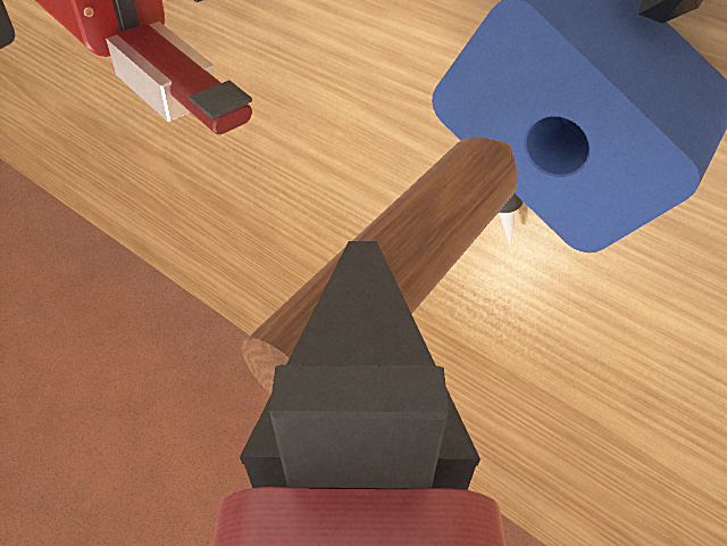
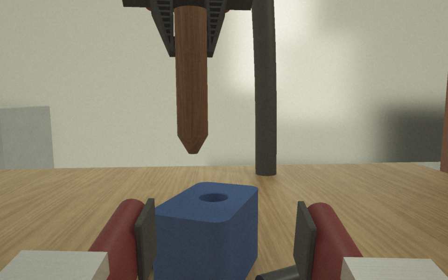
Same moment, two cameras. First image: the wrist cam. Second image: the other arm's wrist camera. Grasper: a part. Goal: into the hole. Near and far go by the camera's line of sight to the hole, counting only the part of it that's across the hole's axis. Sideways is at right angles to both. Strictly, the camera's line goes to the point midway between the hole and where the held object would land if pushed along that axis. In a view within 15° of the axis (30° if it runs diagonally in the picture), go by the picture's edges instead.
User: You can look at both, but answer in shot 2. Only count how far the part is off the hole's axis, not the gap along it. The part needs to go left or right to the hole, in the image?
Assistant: Right

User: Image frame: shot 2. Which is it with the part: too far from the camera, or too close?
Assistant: Too close to the camera, 7.9 mm.
